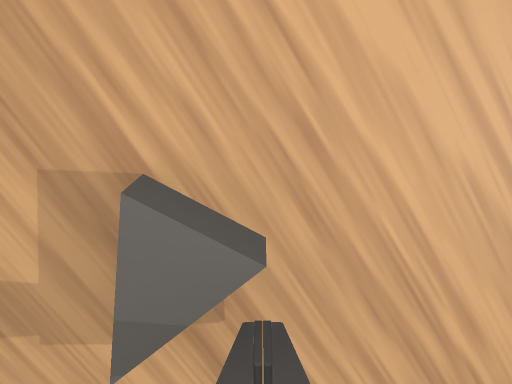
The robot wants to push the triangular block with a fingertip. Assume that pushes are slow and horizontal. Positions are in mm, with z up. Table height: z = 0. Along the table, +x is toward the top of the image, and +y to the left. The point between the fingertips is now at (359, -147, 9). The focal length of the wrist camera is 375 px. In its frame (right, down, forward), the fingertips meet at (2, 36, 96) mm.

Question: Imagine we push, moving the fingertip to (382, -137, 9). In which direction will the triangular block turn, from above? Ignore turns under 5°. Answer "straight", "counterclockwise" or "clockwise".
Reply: counterclockwise

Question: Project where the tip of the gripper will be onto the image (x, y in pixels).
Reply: (220, 249)

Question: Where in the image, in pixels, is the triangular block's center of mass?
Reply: (171, 271)

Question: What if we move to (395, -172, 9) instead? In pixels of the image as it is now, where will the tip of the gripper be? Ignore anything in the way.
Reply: (376, 196)

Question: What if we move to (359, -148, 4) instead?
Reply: (268, 320)
